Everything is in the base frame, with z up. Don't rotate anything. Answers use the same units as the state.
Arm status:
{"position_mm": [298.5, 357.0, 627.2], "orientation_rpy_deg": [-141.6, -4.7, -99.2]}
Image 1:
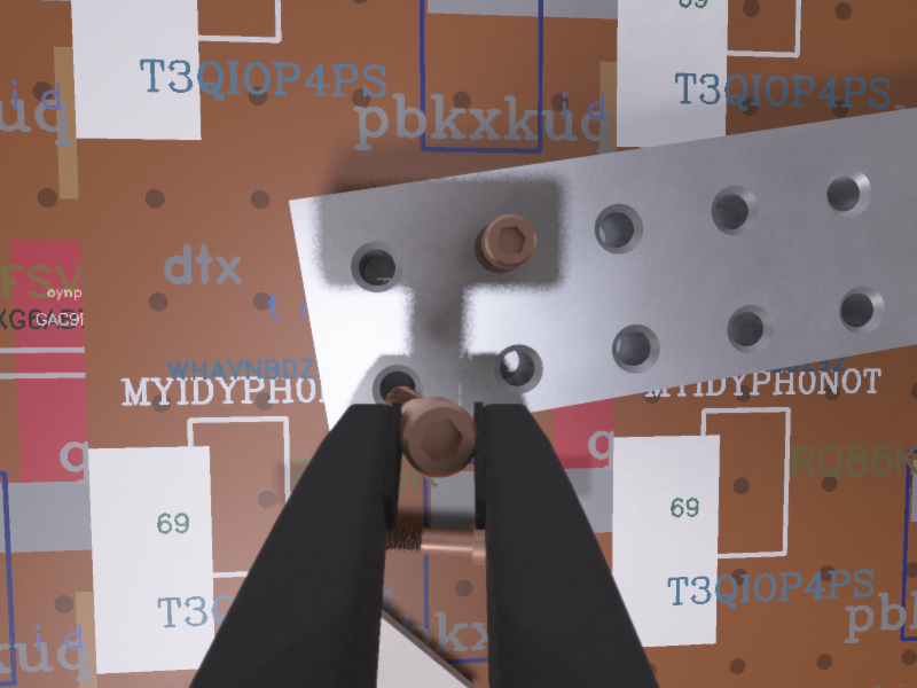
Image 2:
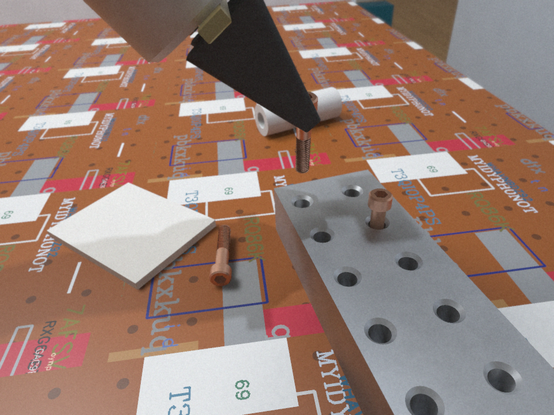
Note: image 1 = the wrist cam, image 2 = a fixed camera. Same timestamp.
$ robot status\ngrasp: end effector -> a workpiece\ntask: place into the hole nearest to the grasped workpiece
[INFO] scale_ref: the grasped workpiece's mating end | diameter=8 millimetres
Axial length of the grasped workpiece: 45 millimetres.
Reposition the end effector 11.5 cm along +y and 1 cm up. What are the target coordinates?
[298.5, 472.0, 637.2]
